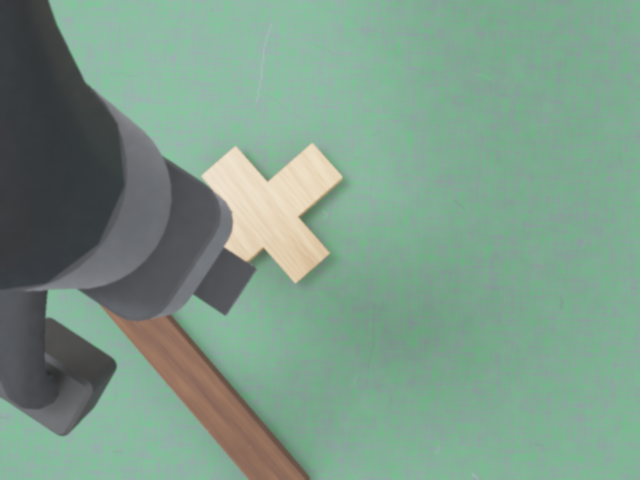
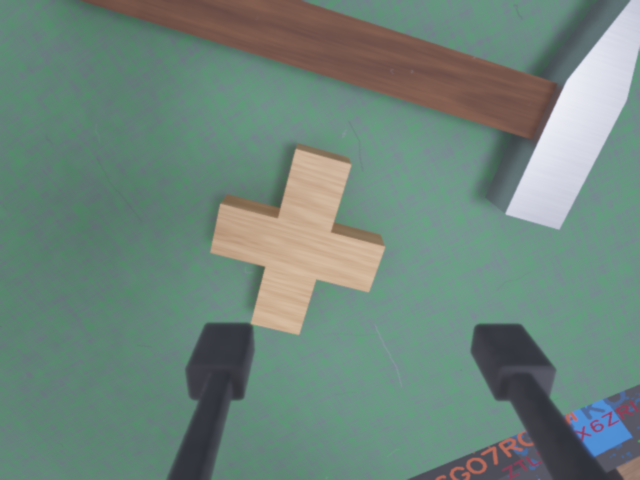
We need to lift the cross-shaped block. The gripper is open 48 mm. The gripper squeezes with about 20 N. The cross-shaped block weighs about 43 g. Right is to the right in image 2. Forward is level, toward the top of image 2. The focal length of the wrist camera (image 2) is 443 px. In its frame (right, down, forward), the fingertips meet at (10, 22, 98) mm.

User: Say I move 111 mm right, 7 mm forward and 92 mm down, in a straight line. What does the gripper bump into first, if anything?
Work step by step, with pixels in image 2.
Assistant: Path of the gripper's tip: (363, 338) to (613, 193)
Height above the table: 141 mm to 49 mm
Nothing is in the way.
Answer: Nothing
